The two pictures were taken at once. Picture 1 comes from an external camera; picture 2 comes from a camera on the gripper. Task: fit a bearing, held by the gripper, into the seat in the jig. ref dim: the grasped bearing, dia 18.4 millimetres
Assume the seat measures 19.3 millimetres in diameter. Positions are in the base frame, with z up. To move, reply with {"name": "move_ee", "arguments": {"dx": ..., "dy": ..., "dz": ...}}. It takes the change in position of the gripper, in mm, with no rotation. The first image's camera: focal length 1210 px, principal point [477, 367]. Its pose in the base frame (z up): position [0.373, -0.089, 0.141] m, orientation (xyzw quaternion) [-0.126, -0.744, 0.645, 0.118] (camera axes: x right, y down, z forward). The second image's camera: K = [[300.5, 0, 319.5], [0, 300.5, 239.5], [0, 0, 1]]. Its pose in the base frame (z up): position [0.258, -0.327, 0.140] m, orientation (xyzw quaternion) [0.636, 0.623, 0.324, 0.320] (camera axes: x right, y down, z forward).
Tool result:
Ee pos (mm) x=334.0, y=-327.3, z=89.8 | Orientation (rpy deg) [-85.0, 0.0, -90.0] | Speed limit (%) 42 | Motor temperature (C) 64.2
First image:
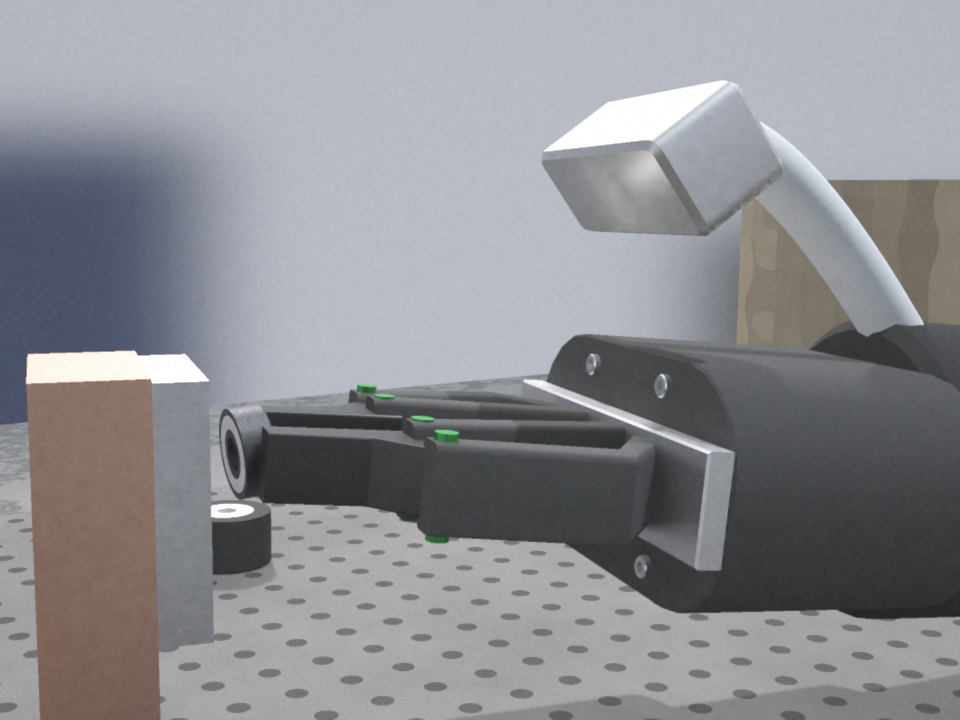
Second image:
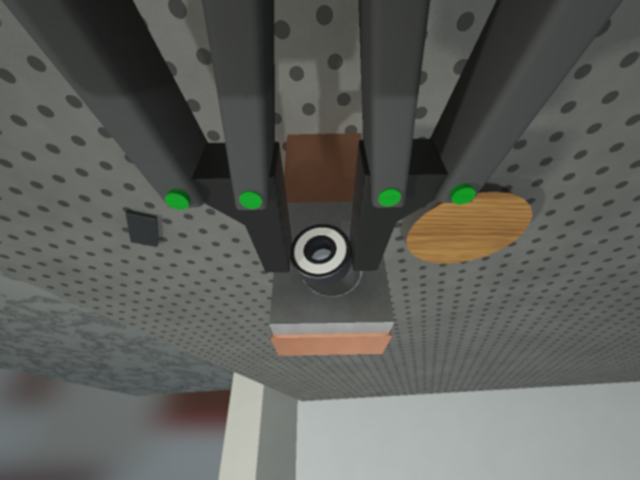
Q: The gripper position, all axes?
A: x=334.0, y=-327.3, z=89.8
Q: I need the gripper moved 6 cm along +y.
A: {"name": "move_ee", "arguments": {"dx": 0.0, "dy": 60.0, "dz": 0.0}}
